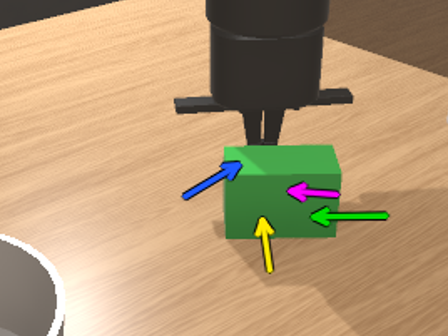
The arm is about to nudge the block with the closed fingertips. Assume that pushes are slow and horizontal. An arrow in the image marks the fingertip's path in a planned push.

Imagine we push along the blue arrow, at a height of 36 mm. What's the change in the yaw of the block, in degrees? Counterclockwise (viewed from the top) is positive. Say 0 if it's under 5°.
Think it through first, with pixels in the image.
The push goes from [185, 196] to [238, 165].
In the image, it goes mostly right.
The center of mass is at [279, 191]. Projected to the push's height, it's at [280, 171].
The push's line passes above the center of mass.
Pushing right, above the center of mass, turns it clockwise.
Answer: -20
